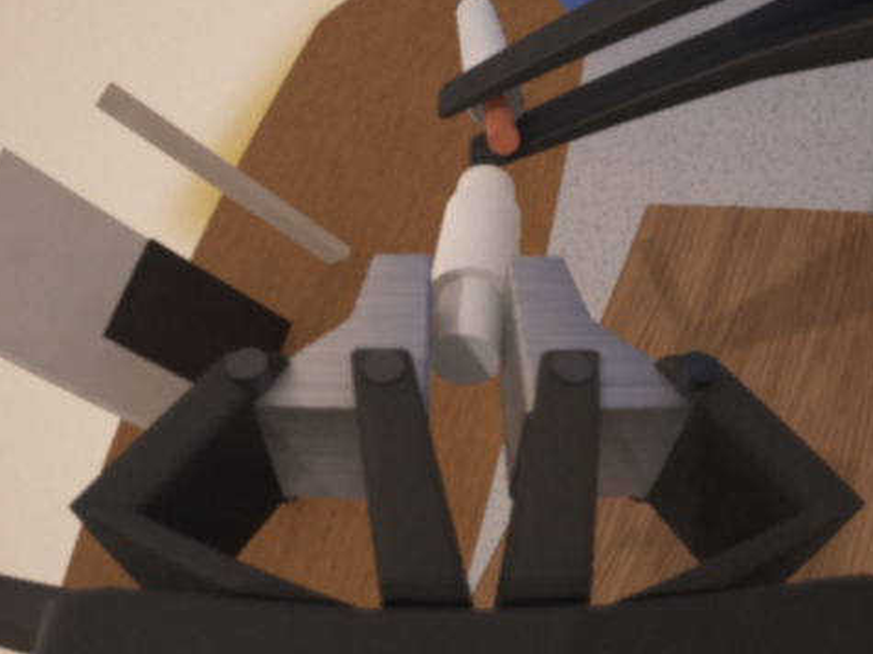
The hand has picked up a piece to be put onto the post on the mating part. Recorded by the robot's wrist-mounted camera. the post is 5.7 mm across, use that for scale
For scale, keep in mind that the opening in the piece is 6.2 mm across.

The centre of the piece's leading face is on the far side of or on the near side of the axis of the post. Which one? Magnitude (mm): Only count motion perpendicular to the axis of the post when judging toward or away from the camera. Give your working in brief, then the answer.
Leading end at (486, 189), post at (503, 140)
Gap along the axis ≈ 0.8 mm
Pushed straight on, it lands at (486, 187)
Its miss has a component of 43.8 px to the far side
Scale that way ≈ 4.58 px/mm
Offset = 43.8 / 4.58 = 9.6 mm
Final answer: 9.6 mm to the far side
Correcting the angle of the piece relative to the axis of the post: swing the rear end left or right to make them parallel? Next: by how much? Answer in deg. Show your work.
Leading end at (486, 189)
30 mm back along its center line: (474, 282)
If it were straight, that would be at (497, 284)
The difference has a component of 22.9 px left
At about 6.35 px/mm, that's 22.9 / 6.35 = 3.6 mm
Its rear end leans asin(3.6 / 30) = 7° that way, so its leading end points right
Final answer: 7° right
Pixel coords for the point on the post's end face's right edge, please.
(518, 138)
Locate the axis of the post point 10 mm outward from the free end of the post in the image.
(508, 164)
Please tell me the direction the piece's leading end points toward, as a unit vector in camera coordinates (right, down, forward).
[0.14, -0.65, 0.75]
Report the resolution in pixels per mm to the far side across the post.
4.7
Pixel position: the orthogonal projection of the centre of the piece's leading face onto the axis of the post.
(504, 142)
